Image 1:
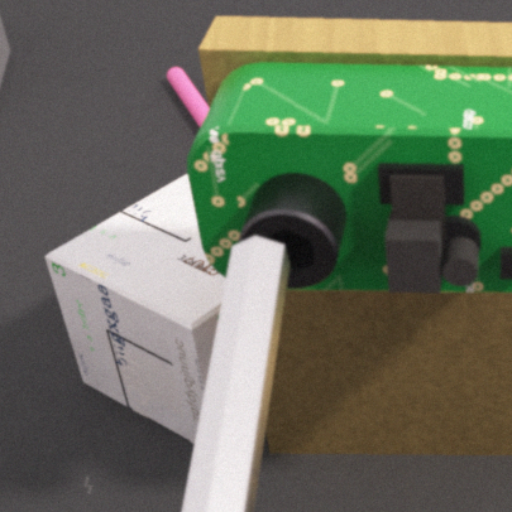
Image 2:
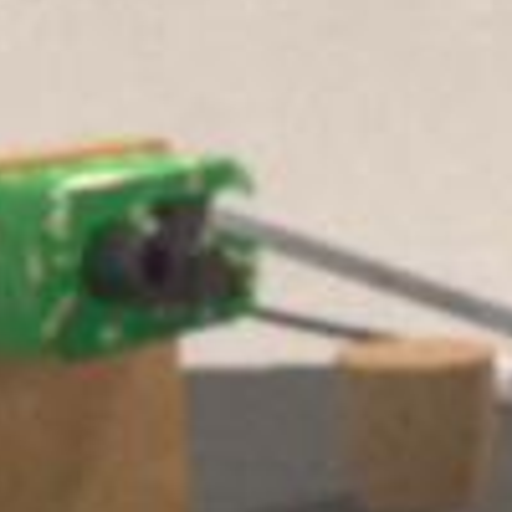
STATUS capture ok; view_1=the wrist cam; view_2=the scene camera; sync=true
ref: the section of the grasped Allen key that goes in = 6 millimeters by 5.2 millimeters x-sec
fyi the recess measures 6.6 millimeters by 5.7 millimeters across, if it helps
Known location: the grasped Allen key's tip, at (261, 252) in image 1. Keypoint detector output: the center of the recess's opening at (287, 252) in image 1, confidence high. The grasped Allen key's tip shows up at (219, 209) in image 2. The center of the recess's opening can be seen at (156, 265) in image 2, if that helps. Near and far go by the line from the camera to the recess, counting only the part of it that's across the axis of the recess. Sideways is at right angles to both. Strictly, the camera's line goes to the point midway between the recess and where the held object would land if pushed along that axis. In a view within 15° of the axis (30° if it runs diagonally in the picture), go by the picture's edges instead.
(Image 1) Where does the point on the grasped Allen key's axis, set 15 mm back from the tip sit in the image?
(241, 375)

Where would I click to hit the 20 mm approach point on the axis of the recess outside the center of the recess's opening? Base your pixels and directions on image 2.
(277, 274)

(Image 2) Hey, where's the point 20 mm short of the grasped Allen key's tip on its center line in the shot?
(345, 253)

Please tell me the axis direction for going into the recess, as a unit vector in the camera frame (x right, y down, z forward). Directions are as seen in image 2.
[-0.86, -0.09, 0.50]

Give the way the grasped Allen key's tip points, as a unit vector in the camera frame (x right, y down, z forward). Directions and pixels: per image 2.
[-0.85, -0.32, 0.41]

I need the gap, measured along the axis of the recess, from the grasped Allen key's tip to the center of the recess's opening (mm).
11.0 mm

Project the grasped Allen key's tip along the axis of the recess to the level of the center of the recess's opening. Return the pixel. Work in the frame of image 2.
(153, 205)

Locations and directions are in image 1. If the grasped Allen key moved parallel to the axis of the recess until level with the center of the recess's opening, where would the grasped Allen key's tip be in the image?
(280, 193)

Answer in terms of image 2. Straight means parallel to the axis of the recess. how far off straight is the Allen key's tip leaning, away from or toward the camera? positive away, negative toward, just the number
-4°

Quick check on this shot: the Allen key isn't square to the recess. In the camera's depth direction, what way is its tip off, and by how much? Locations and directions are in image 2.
Toward the camera, 4°

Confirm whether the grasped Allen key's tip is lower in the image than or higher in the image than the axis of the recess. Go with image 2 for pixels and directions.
higher

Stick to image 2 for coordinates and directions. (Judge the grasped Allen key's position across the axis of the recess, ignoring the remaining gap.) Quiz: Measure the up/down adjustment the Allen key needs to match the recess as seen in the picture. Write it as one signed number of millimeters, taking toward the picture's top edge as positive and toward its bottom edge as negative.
-7.8 mm

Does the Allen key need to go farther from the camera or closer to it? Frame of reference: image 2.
Farther from the camera, by 1.2 mm.

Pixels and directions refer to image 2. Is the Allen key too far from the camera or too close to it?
Too close to the camera, by 1.2 mm.

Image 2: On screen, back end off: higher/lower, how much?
Lower, 14°

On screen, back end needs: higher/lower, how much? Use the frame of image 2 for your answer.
Higher, 14°
